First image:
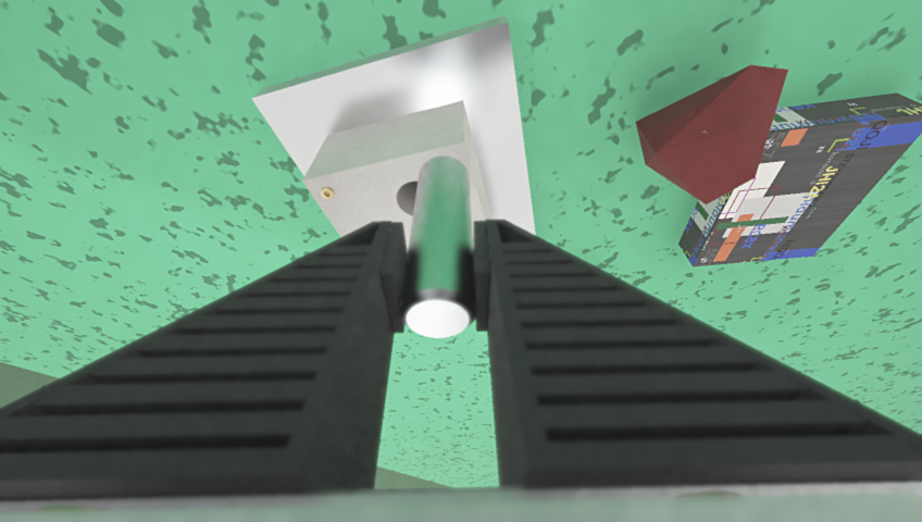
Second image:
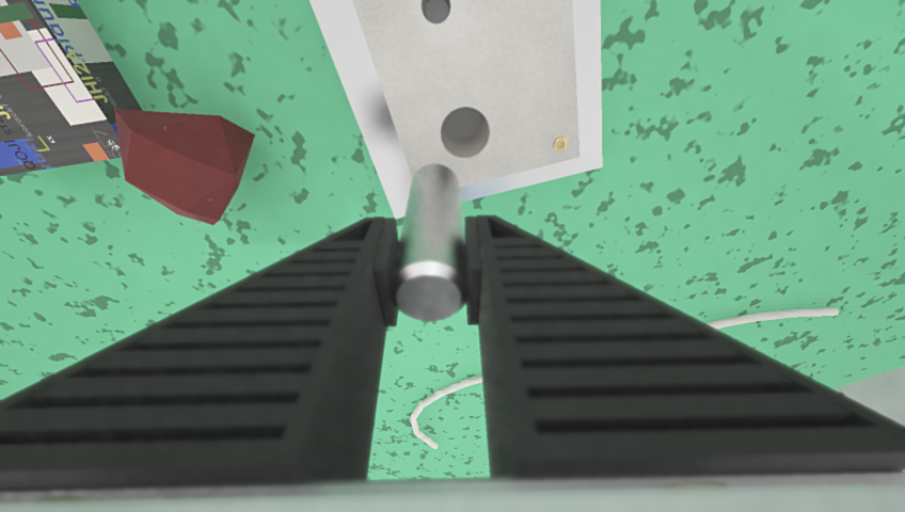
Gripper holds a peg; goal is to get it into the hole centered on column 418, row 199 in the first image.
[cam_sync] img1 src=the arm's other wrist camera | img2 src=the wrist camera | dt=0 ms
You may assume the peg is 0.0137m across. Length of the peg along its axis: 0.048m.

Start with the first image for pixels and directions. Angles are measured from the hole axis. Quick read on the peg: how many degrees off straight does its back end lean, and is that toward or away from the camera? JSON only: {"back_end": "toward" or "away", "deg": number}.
{"back_end": "toward", "deg": 2}

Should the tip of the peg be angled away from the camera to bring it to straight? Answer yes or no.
no

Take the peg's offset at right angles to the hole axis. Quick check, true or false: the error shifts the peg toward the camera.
True

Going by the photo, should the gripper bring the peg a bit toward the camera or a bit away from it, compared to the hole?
A bit away from the camera, 13.8 mm.

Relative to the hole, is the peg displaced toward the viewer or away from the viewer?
Toward the viewer

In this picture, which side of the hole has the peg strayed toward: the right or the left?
It has strayed toward the right.

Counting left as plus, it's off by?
-6.7 mm
